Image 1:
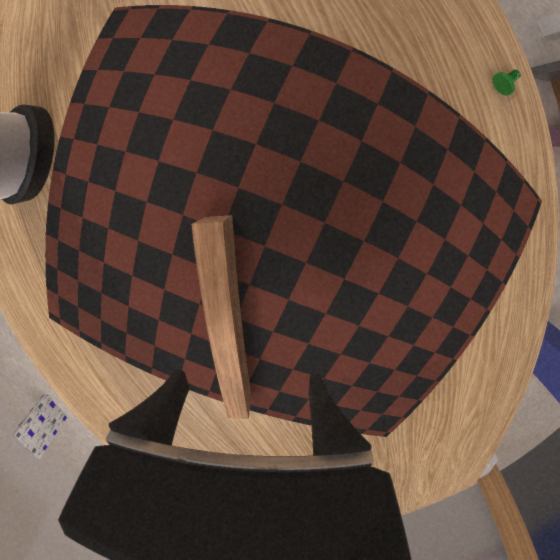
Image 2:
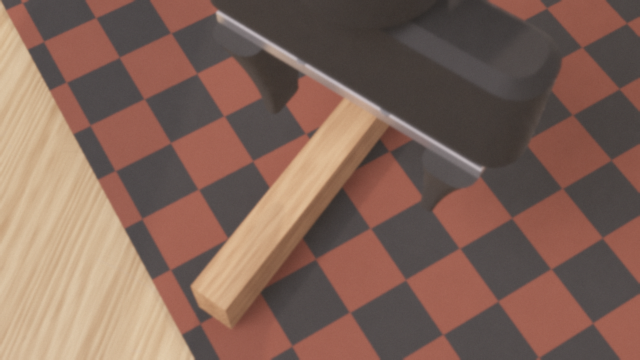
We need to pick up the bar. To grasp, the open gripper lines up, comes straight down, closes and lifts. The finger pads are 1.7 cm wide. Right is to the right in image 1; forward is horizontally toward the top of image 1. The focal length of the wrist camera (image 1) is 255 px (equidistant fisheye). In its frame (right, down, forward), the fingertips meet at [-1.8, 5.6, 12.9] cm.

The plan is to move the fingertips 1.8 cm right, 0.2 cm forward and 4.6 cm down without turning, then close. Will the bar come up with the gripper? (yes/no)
no

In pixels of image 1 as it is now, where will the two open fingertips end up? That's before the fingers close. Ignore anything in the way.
[231, 333] and [330, 333]

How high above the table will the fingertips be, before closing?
1.2 cm

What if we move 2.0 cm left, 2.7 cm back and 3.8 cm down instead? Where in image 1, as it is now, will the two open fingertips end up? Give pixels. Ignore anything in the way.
[185, 368] and [275, 373]

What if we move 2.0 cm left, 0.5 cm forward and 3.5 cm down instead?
[174, 336] and [274, 339]
